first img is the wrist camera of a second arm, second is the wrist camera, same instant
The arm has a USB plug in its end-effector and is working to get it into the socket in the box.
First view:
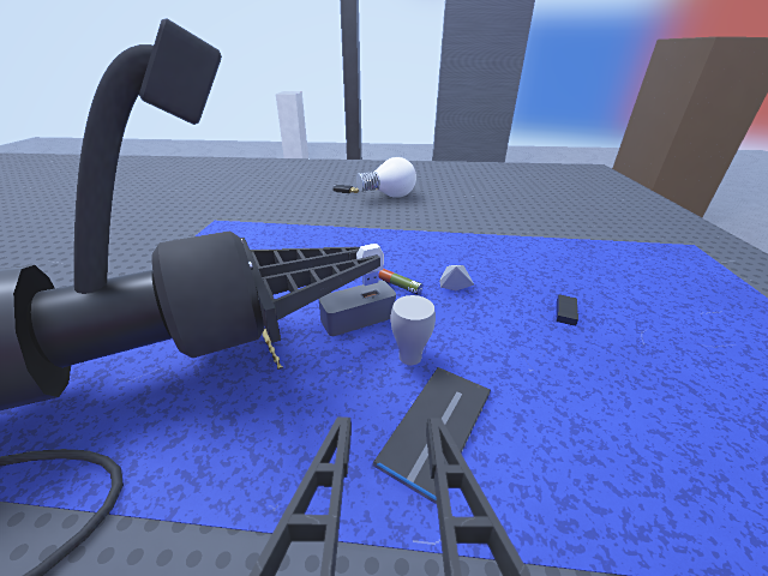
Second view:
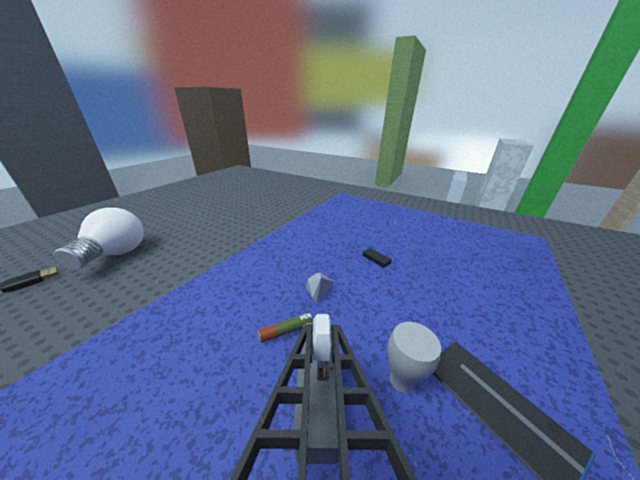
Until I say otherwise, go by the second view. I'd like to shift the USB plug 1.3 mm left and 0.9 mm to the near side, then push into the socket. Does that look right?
No. That move goes the wrong way. Move the USB plug 1.3 mm right and 0.9 mm to the near side. Then slide it straight in.
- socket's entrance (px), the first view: (370, 294)
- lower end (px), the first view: (370, 283)
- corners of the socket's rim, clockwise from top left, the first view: (361, 294), (376, 290), (378, 293), (364, 297)
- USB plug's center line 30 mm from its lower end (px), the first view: (370, 248)
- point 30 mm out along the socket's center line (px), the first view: (369, 260)
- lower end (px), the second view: (321, 358)
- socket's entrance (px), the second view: (323, 368)
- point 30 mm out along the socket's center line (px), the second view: (324, 338)
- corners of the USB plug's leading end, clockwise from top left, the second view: (317, 349), (324, 349), (325, 368), (317, 368)
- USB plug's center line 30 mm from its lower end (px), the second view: (322, 325)
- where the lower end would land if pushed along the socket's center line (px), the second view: (320, 367)
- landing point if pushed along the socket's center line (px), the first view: (370, 293)

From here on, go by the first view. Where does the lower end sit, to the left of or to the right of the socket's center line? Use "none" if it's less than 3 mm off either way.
none

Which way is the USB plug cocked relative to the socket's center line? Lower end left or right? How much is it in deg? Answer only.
0°
